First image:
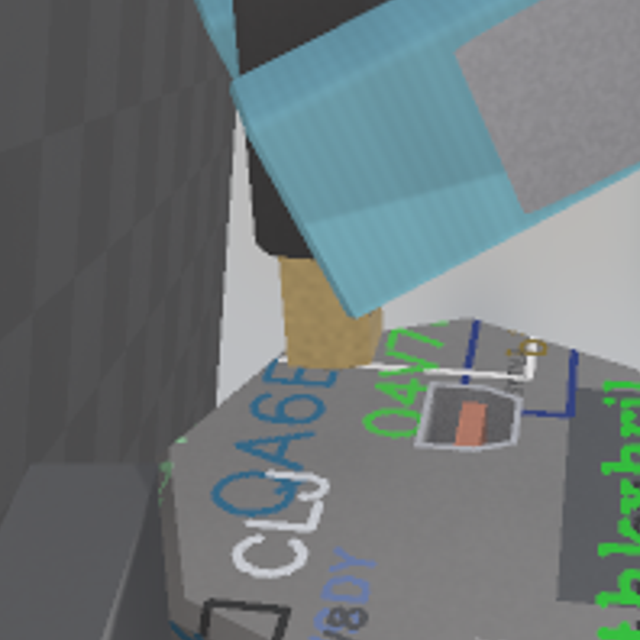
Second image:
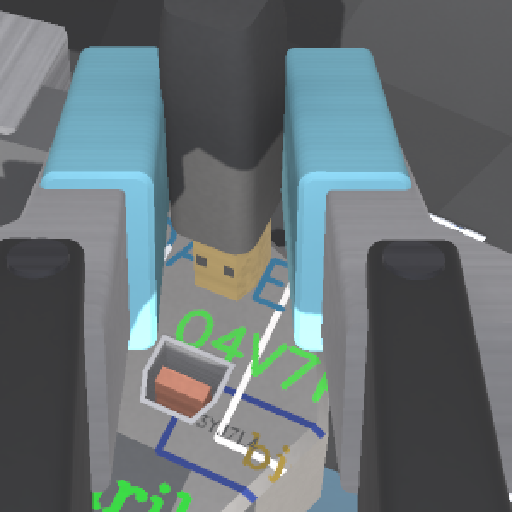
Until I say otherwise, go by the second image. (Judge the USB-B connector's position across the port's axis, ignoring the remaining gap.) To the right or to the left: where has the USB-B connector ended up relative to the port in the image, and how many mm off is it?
To the right, 6 mm

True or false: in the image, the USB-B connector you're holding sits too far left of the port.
False

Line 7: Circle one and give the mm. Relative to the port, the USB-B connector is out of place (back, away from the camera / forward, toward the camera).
Back, away from the camera, 11 mm

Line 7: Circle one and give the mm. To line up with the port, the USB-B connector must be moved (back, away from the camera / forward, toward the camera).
Forward, toward the camera, 11 mm

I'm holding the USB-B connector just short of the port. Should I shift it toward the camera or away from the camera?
I should shift it toward the camera.
